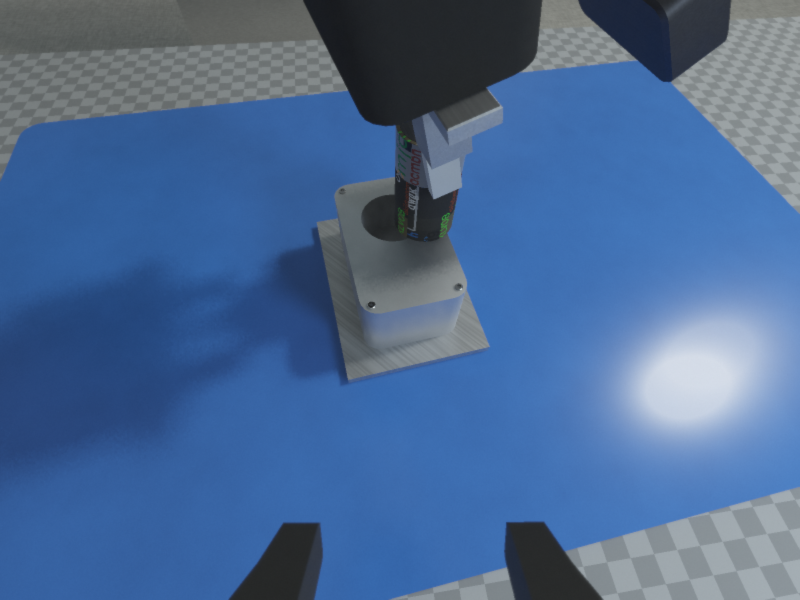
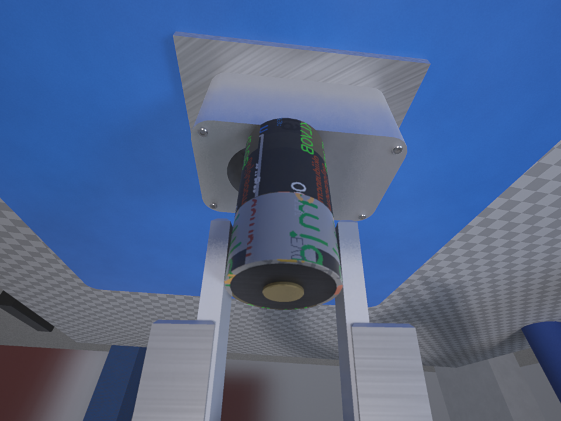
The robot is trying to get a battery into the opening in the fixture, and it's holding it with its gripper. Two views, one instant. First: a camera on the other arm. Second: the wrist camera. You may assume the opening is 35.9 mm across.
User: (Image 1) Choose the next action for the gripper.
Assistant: Shift the battery 17.7 mm left and 2.3 mm away from the camera. Then slide it straight in.
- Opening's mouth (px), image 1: [392, 217]
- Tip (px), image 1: [423, 219]
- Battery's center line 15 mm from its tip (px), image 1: [425, 200]
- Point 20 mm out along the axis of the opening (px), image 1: [392, 190]
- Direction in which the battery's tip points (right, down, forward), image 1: [-0.02, 0.52, 0.86]
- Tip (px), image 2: [284, 152]
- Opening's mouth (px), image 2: [265, 175]
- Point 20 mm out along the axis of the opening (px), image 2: [262, 208]
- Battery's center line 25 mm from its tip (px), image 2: [284, 195]
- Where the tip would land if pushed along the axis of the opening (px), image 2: [284, 149]
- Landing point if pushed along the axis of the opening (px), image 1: [422, 221]
